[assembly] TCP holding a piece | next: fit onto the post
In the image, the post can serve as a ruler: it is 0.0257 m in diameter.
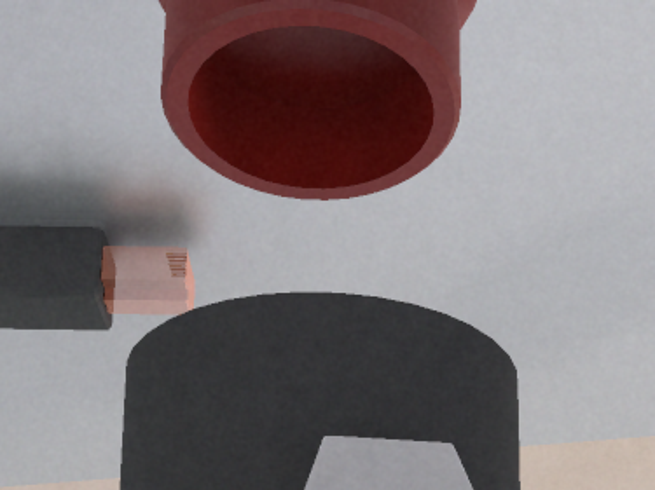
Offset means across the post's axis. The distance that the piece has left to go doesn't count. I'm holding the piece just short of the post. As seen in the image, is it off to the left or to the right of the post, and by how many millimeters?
To the right, 1.5 mm
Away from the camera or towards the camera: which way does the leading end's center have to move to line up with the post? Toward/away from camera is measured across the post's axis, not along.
away
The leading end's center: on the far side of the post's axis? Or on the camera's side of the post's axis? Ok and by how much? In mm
camera's side, 1.4 mm
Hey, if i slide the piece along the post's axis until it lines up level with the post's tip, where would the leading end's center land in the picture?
[329, 104]
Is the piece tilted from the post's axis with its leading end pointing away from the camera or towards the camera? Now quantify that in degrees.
towards, 3°
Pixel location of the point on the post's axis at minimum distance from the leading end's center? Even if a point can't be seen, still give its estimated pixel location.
[305, 390]
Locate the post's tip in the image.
[311, 114]
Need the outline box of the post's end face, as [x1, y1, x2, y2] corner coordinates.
[166, 9, 454, 199]
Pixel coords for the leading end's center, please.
[323, 382]
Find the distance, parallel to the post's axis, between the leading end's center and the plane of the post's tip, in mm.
26.1 mm
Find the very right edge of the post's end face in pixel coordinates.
[453, 122]
